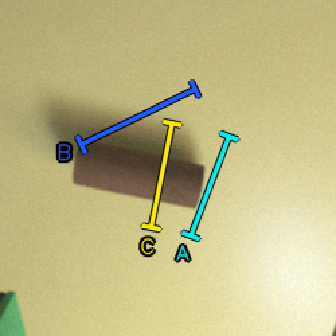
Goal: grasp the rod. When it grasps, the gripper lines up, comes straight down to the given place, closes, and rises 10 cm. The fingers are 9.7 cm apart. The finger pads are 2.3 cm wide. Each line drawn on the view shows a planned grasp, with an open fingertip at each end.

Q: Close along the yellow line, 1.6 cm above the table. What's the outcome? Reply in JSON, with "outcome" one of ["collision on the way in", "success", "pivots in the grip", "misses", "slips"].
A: {"outcome": "success"}
